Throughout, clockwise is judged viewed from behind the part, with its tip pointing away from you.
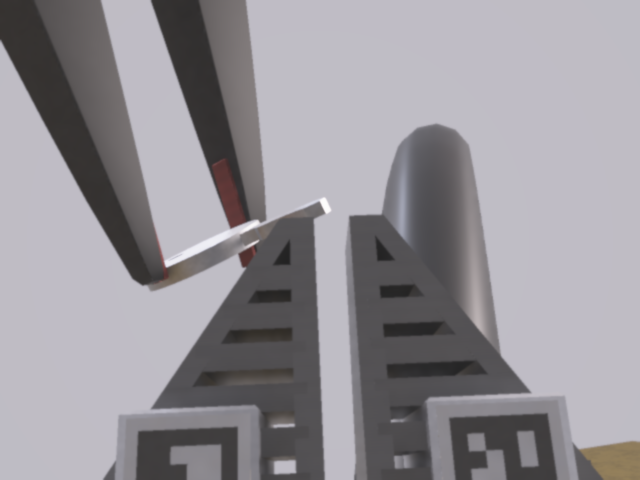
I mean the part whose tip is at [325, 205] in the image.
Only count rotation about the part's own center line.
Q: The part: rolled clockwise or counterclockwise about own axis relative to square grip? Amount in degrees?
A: 16° clockwise
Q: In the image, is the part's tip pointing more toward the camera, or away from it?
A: toward
